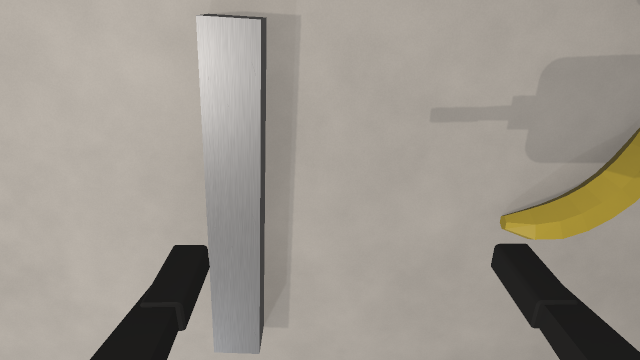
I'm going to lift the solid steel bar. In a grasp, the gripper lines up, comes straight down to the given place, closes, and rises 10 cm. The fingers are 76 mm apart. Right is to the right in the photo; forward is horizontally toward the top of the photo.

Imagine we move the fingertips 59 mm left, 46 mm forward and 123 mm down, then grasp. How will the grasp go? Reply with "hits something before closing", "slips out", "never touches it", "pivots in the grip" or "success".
pivots in the grip

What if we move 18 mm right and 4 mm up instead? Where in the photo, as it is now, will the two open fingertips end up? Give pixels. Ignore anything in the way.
(275, 265) and (567, 264)

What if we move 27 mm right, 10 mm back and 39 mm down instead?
(310, 218) and (517, 218)

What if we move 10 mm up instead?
(199, 280) and (508, 279)

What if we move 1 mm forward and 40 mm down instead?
(235, 190) and (447, 190)

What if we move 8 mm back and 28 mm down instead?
(231, 228) and (455, 227)

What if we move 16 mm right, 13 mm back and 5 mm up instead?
(270, 306) and (551, 304)

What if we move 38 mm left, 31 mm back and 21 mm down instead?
(121, 297) and (342, 295)

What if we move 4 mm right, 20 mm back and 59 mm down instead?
(257, 216) and (438, 216)
